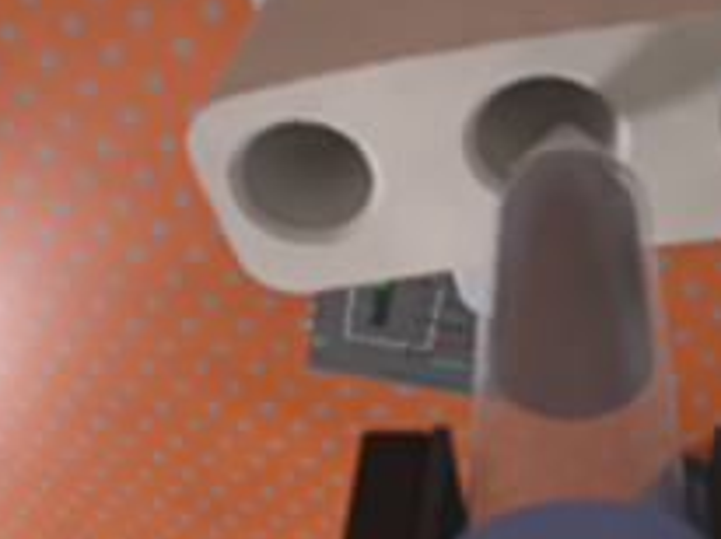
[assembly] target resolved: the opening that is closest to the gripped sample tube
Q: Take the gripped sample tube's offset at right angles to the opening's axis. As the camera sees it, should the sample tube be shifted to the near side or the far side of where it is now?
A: the far side

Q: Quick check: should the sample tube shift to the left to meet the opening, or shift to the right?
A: It should shift to the left.

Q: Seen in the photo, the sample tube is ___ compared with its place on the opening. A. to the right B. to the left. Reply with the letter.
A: A
